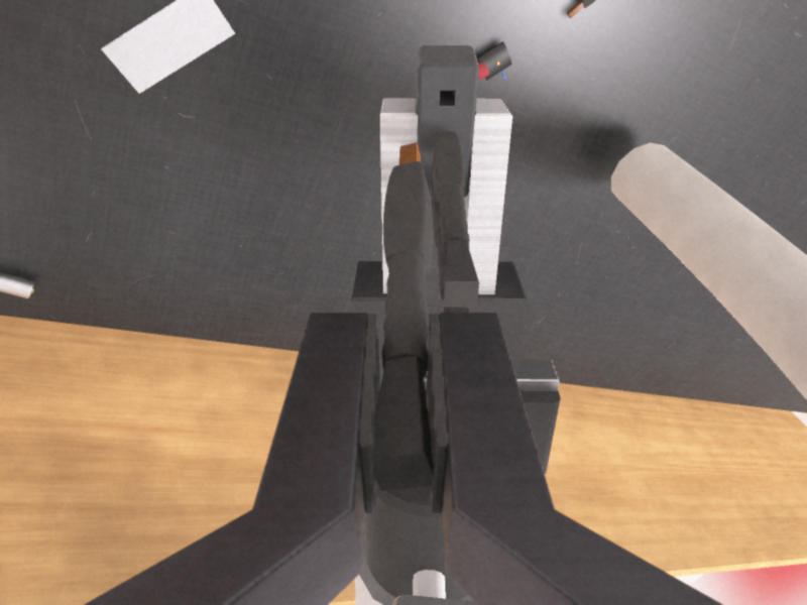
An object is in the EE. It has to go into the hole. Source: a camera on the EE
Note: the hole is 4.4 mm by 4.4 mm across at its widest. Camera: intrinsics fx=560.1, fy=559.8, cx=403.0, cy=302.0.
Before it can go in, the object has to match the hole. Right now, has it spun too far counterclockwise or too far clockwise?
counterclockwise

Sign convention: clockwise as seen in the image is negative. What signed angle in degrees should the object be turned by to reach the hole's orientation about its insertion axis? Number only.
-14

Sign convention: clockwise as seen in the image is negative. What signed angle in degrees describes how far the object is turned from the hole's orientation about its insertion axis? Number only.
14

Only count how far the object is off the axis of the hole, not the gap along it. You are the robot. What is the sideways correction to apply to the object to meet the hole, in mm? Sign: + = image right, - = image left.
+10.1 mm

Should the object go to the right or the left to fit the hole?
It should go to the right.

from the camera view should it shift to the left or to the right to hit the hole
to the right

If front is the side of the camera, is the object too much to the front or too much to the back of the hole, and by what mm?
Too much to the front, 3.3 mm.

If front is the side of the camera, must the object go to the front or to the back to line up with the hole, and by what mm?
To the back, 3.3 mm.

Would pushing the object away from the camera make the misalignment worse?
No

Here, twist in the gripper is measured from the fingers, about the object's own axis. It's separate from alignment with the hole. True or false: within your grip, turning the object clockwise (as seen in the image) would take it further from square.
False

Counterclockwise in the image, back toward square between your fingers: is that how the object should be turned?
No
